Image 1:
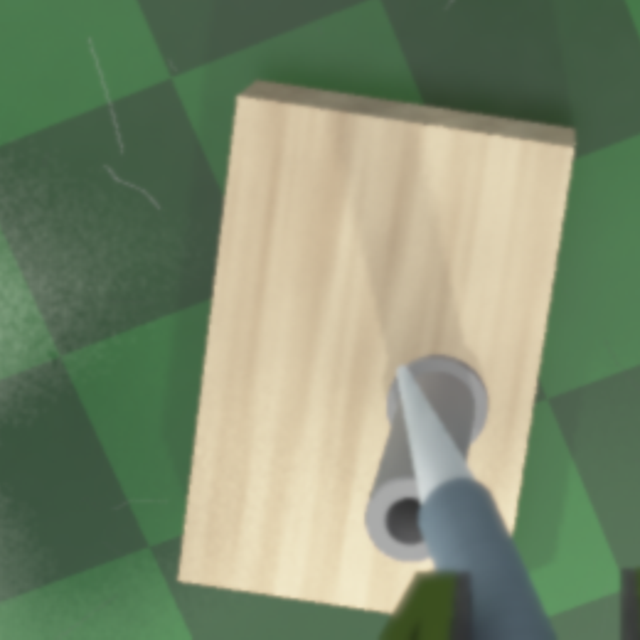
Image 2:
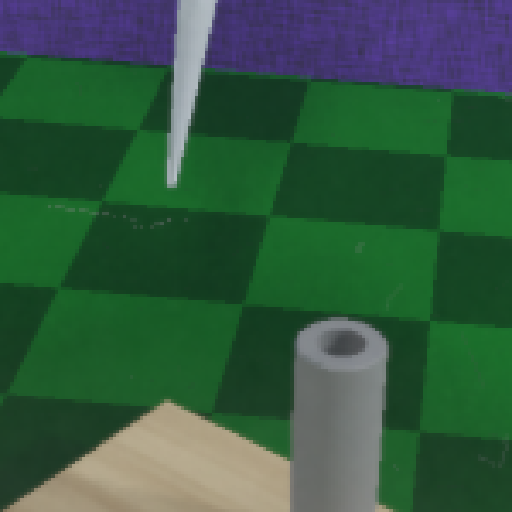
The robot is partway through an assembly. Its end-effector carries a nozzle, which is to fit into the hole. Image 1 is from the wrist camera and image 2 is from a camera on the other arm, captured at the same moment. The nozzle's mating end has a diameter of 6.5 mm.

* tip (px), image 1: (401, 370)
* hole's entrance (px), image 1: (410, 521)
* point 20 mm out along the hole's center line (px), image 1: (391, 601)
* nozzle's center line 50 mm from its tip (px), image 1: (484, 581)
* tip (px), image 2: (170, 185)
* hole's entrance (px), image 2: (341, 342)
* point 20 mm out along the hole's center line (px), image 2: (347, 217)
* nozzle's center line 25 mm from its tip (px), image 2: (196, 11)
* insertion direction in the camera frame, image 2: [-0.05, 0.87, 0.49]
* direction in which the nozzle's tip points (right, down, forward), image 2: [-0.17, 0.95, 0.26]
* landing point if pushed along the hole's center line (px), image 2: (171, 282)
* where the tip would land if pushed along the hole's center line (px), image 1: (416, 323)
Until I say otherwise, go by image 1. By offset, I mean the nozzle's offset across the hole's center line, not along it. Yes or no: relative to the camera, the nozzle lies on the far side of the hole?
No
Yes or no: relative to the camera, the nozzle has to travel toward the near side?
No
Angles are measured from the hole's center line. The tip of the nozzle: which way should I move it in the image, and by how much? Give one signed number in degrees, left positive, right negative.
-15°
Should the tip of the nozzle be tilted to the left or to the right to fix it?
The tip should be tilted to the right.
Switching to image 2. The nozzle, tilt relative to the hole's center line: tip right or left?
left
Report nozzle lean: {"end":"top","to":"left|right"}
{"end":"top","to":"right"}
